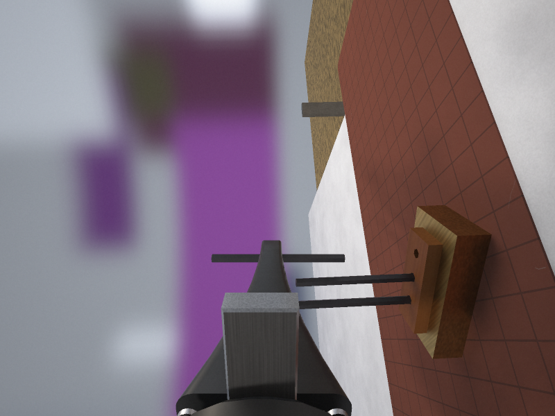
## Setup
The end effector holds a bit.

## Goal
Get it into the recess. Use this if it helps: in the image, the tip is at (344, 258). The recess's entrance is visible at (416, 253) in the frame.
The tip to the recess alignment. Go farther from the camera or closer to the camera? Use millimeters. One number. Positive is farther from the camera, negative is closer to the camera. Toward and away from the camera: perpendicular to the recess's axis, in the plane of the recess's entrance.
-1
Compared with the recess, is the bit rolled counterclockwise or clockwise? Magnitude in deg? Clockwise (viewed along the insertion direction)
Can't tell exactly from this view: probably between 16° clockwise and 34° counterclockwise. A closer look or another angle would help.
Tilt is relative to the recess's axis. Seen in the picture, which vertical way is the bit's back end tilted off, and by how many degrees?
Up, 2°
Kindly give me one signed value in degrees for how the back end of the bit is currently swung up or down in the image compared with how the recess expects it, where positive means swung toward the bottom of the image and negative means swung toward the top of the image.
-2°
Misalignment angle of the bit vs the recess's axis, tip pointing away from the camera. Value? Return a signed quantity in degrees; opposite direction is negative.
-2
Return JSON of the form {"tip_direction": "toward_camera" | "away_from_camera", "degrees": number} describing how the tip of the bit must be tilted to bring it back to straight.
{"tip_direction": "away_from_camera", "degrees": 2}
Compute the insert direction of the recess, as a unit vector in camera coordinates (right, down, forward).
[1.00, -0.04, 0.04]
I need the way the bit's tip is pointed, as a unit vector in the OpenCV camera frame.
[1.00, 0.00, 0.00]
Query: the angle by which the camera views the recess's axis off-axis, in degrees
65°
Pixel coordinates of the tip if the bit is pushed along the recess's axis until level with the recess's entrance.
(415, 255)
